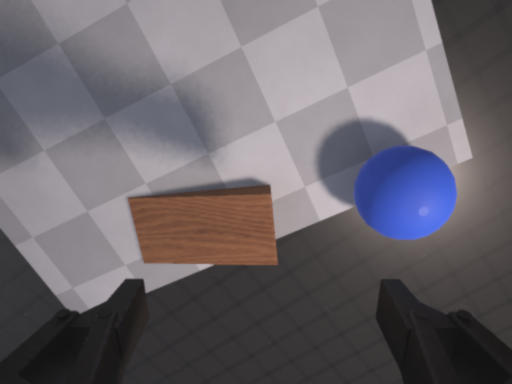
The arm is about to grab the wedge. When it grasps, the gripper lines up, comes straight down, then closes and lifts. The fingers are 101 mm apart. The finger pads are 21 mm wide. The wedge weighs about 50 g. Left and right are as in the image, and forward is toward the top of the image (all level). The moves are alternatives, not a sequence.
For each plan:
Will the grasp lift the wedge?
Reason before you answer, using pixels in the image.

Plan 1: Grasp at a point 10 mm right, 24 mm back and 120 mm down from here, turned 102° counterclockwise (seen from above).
Open fingertips: [259, 167] and [285, 279]
Their height above the table: 6 mm
Way in: clear.
The fingers overlap it by 16 mm from their tips.
Width at the pads: 60 mm
Once gripped, the pads press on it about 5° from head-on.
Weight: about 50 g
Center of mass: [221, 227], 39 mm horizontally from the middle of where it's gripped
The pads can hold that.
Answer: Yes.

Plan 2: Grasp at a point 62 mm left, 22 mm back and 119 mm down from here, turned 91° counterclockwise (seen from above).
Open fingertips: [175, 163] and [188, 278]
Their height above the table: 7 mm
Way in: clear.
The fingers overlap it by 5 mm from their tips.
Width at the pads: 59 mm
Once gripped, the pads press on it head-on.
Weight: about 50 g
Center of mass: [221, 227], 30 mm horizontally from the middle of where it's gripped
The pads can hold that.
Answer: Yes.
